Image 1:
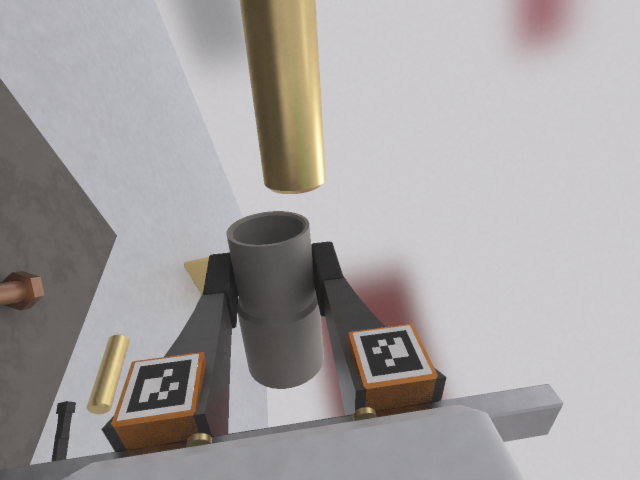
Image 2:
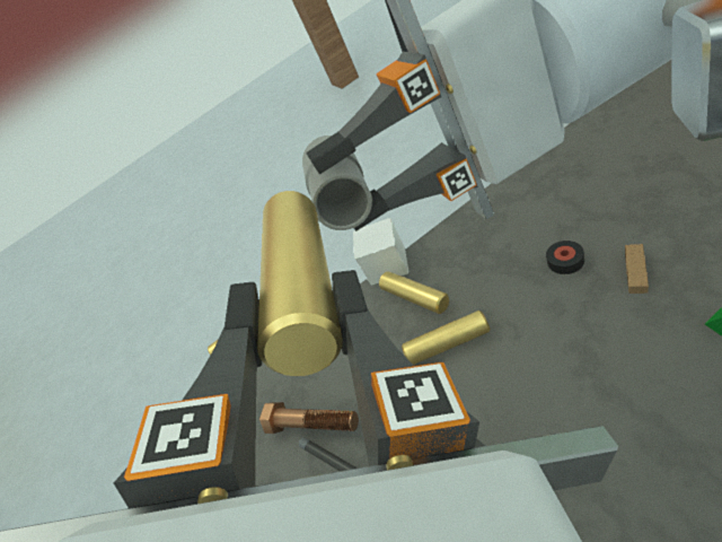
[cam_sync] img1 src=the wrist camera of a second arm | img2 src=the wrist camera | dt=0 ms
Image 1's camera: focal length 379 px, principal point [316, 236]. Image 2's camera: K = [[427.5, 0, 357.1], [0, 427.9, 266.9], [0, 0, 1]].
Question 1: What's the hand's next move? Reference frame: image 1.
Shift the gripped part 12.0 mm left and 23.0 mm closer to the camera. Then slide it straight in.
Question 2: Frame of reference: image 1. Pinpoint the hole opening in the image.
[268, 227]
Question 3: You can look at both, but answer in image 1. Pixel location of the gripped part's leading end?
[295, 185]
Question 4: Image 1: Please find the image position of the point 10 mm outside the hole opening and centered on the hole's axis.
[264, 200]
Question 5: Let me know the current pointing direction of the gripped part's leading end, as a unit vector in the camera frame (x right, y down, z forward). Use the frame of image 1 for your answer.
[0.07, 0.89, 0.44]
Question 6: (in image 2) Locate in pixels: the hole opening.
[342, 203]
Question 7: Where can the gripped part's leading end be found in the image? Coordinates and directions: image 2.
[289, 213]
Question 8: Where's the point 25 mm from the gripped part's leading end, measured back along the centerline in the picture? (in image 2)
[292, 239]
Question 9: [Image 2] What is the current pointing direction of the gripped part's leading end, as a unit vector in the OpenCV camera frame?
[-0.17, -0.54, 0.83]
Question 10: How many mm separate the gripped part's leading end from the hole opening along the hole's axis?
6.8 mm
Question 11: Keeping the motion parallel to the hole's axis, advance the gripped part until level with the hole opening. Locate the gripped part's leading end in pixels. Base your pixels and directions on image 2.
[289, 207]
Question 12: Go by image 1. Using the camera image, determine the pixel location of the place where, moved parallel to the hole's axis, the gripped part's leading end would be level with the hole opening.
[297, 200]
